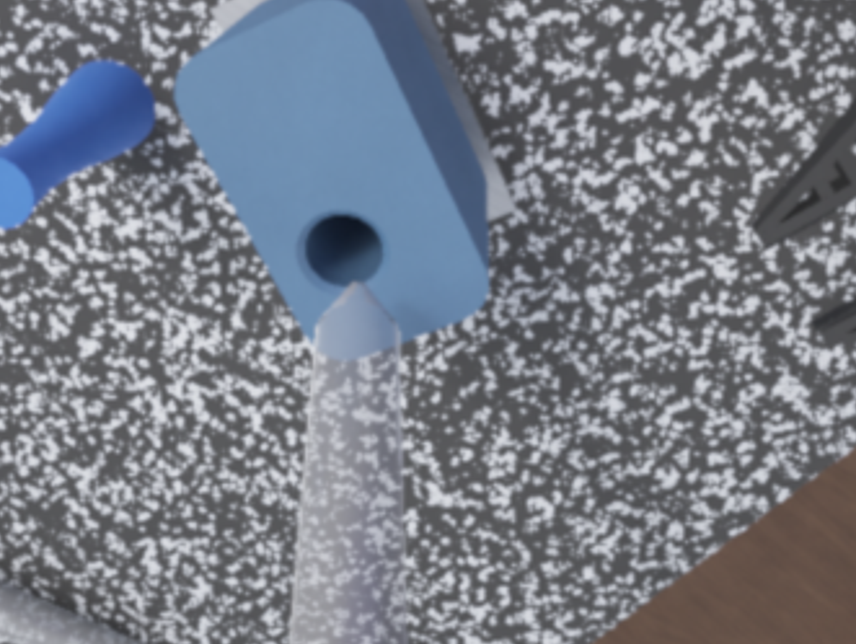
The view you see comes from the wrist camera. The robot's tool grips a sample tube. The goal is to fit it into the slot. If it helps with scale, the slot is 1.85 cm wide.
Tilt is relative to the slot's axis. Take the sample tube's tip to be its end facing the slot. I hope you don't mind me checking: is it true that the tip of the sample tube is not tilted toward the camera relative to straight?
No
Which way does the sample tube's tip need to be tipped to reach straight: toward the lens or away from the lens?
Away from the lens, by 10°.
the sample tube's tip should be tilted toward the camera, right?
no
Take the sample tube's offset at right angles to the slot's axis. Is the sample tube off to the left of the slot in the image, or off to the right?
It's off to the right.
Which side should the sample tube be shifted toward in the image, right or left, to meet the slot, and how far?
Left, 5.6 mm
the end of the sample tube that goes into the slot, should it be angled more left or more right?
right
